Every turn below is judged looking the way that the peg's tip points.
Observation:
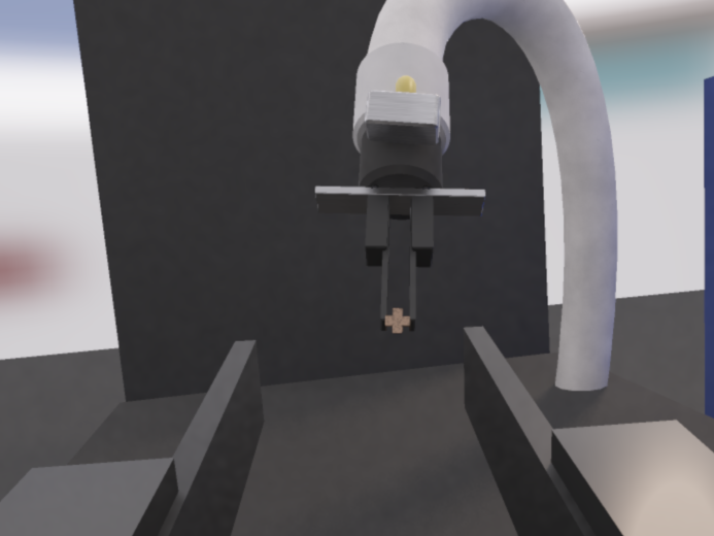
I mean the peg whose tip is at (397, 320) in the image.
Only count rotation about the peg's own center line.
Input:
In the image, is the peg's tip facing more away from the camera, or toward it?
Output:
Toward
